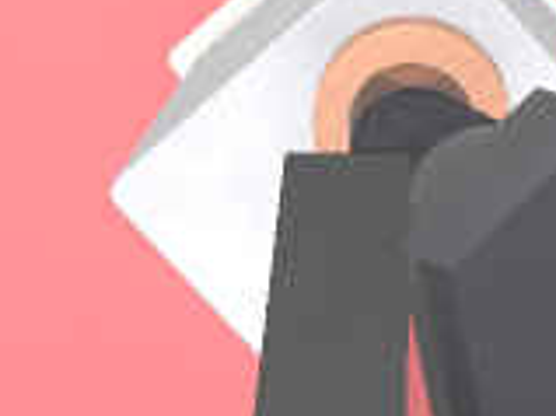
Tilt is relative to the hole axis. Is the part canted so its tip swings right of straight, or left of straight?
Left
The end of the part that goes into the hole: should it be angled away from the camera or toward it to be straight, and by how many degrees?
Toward the camera, 10°
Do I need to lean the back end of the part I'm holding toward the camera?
No.
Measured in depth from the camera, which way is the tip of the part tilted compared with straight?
Away from the camera
